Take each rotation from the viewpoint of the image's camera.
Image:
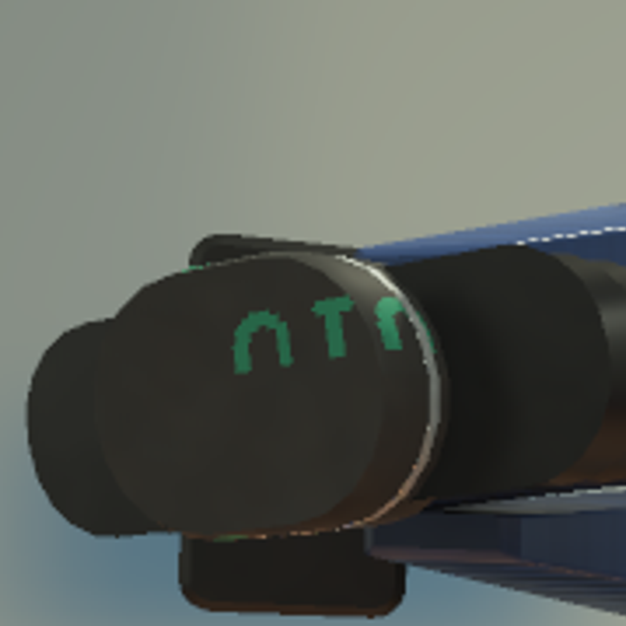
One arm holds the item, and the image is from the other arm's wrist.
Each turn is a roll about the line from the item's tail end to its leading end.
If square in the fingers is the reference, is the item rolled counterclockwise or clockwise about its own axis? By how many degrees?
counterclockwise, 7.0°
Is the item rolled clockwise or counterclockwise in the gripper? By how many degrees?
counterclockwise, 7.0°
